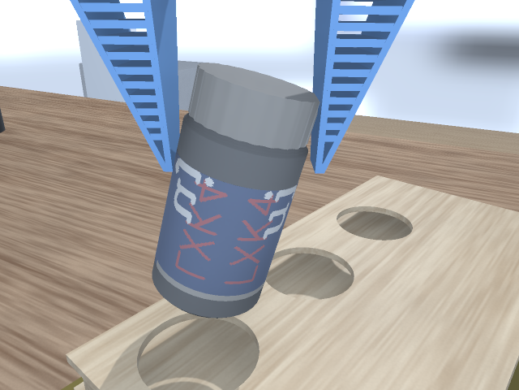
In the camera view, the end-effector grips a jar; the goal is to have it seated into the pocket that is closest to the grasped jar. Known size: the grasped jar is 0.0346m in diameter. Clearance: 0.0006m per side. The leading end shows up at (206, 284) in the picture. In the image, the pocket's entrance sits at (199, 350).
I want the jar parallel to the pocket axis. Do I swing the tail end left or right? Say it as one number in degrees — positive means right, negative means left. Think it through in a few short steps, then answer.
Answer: Leading end at (206, 284)
50 mm back along its center line: (245, 136)
If it were straight, that would be at (198, 130)
The difference has a component of 46.4 px right
At about 3.69 px/mm, that's 46.4 / 3.69 = 12.6 mm
Its tail end leans asin(12.6 / 50) = 15° that way, so its leading end points left
Answer: -15
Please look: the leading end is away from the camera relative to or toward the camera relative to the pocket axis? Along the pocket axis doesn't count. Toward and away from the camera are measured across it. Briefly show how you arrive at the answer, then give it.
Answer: Leading end at (206, 284), pocket at (199, 350)
Gap along the axis ≈ 12.7 mm
Pushed straight in, it lands at (207, 316)
Its miss has a component of 33.0 px away from the camera
Scale that way ≈ 2.22 px/mm
Offset = 33.0 / 2.22 = 14.9 mm
Answer: Away
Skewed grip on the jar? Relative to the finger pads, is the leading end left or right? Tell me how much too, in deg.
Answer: Left, 15°
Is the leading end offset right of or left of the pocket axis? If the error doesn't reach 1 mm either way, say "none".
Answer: Right
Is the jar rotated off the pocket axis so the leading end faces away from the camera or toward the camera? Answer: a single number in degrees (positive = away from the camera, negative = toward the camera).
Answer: +2
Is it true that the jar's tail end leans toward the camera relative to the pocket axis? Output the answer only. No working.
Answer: Yes
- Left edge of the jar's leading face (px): (157, 278)
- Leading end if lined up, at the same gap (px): (197, 316)
